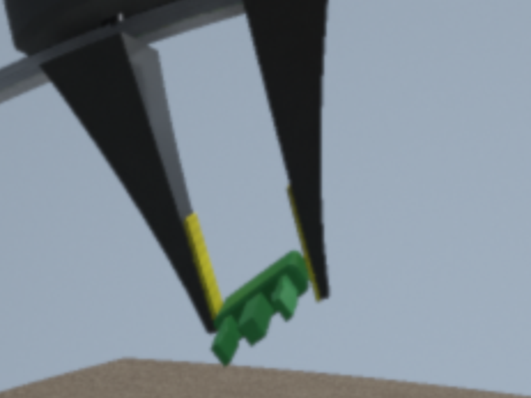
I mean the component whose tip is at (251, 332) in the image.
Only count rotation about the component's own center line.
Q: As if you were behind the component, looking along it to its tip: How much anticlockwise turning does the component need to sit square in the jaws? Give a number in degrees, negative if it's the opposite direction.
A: 20
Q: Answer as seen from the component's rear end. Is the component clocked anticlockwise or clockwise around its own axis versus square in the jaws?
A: clockwise
